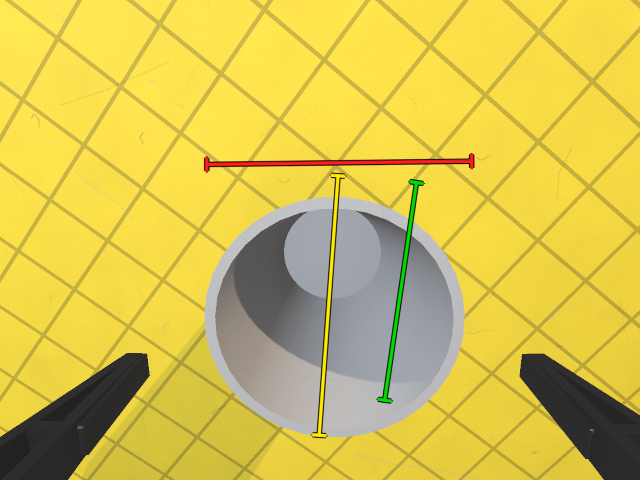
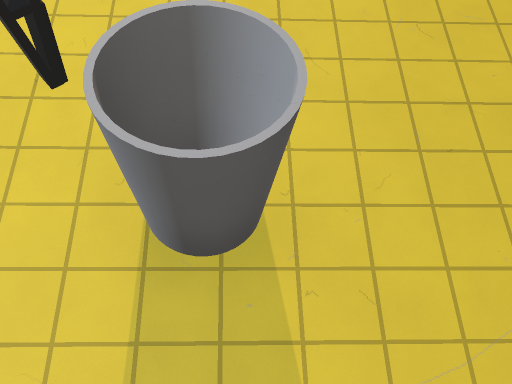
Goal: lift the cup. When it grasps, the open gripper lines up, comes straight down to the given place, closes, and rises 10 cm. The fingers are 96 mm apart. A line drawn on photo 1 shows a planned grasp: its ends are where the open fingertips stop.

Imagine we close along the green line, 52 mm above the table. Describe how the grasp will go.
It slips out as the fingers close.
